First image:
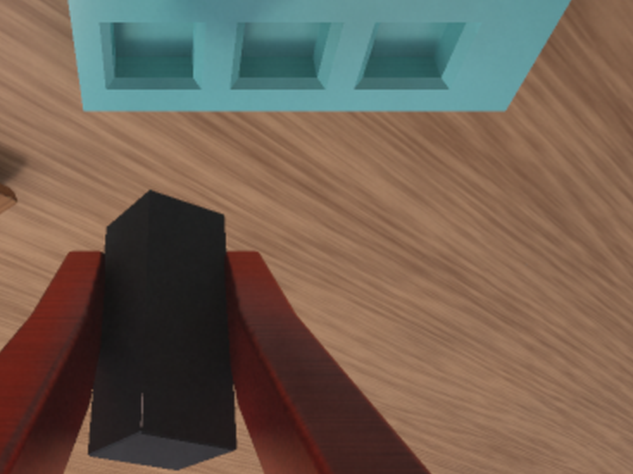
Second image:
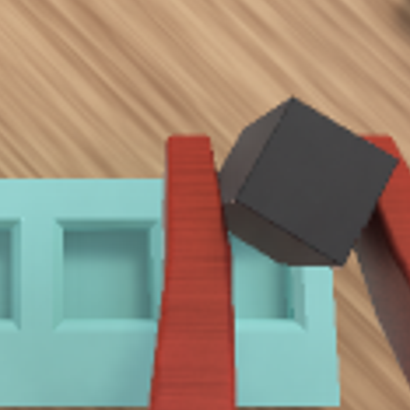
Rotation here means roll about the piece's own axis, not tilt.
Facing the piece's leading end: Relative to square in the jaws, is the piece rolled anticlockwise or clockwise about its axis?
anticlockwise

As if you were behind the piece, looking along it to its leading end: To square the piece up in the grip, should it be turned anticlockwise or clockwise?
anticlockwise

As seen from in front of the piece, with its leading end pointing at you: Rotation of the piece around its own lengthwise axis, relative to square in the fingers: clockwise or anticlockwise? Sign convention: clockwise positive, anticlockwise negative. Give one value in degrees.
-32

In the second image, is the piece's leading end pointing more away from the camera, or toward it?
away

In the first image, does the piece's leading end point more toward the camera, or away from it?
away
